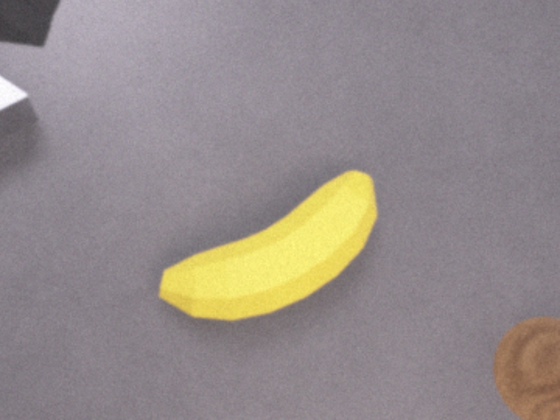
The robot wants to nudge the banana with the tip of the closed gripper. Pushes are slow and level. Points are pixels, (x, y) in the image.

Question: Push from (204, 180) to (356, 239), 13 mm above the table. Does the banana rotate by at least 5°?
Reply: Yes.
